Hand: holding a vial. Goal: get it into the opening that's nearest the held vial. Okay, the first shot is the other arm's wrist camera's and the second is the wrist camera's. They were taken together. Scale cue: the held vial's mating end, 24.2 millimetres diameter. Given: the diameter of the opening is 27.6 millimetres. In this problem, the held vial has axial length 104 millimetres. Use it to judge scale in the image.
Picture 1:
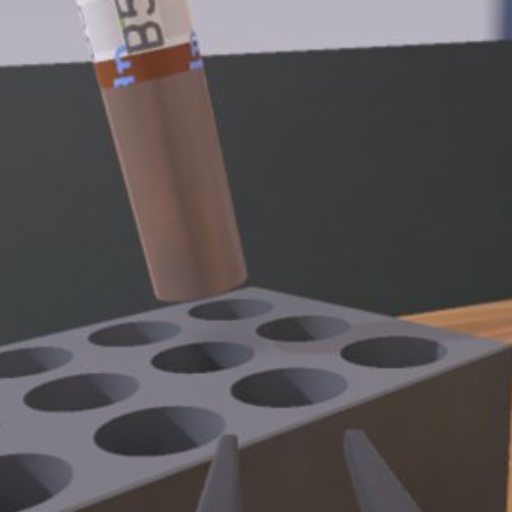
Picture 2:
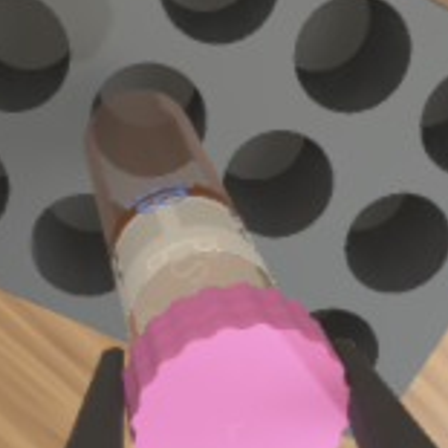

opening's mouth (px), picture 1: (202, 356)
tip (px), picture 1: (202, 288)
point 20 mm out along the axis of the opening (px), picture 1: (195, 281)
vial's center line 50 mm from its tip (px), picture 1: (153, 83)
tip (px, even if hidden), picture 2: (138, 141)
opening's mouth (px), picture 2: (148, 121)
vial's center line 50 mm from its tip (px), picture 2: (176, 242)
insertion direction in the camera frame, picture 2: [-0.07, -0.45, 0.89]
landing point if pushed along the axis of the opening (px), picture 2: (137, 120)
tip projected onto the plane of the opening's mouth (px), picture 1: (208, 353)
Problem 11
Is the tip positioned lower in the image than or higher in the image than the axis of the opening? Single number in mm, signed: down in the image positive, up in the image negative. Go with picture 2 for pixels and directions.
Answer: -0.3
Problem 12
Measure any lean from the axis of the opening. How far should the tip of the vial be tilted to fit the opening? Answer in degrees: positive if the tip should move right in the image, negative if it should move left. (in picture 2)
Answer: +7°
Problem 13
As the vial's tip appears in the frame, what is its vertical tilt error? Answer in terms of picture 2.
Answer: Tip tilted up
